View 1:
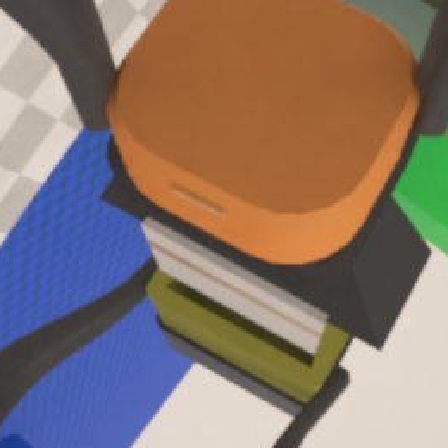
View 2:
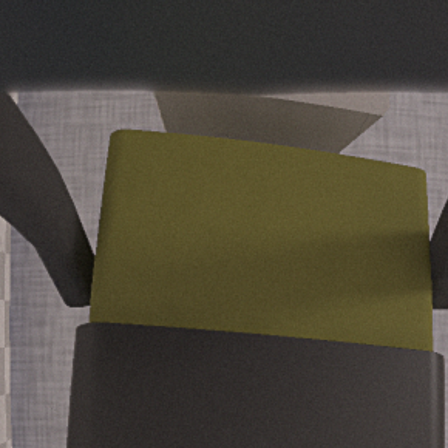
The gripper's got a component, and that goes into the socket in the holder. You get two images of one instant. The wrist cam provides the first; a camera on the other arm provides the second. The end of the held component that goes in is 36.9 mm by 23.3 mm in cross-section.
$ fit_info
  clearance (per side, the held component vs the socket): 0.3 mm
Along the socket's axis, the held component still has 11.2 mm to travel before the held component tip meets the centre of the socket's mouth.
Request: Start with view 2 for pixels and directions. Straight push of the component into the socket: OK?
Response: Yes. It's lined up and straight, so slide it straight in.
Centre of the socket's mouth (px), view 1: (263, 282)
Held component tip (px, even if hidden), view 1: (263, 266)
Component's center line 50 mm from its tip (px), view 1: (264, 170)
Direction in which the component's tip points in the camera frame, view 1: [0.02, 0.26, 0.96]
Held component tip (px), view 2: (256, 134)
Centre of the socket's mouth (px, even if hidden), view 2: (255, 194)
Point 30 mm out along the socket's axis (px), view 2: (261, 46)
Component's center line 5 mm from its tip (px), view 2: (257, 109)
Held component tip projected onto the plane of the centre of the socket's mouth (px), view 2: (254, 194)
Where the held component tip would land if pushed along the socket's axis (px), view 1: (263, 281)
